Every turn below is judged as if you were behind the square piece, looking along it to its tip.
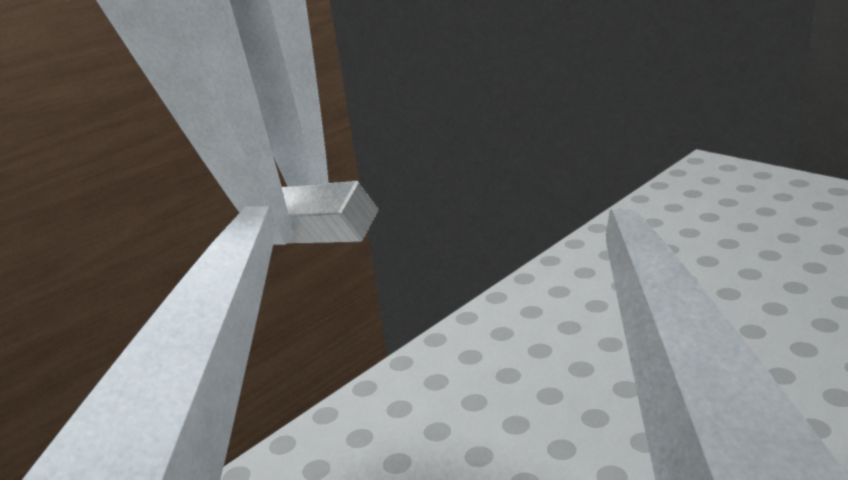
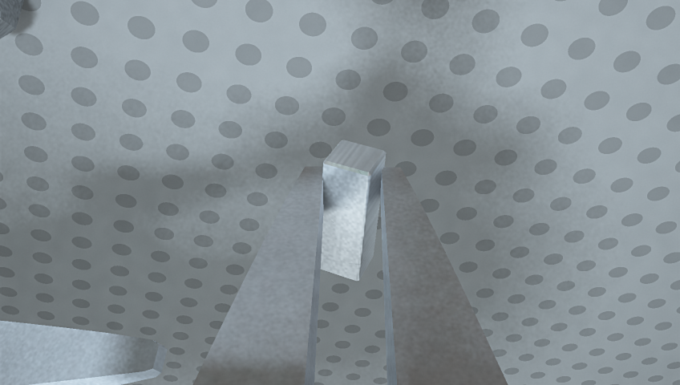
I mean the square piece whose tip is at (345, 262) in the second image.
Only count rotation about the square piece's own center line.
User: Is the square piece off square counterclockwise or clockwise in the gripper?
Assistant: clockwise
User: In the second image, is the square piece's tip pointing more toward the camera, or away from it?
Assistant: away
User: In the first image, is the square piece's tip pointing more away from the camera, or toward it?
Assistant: toward
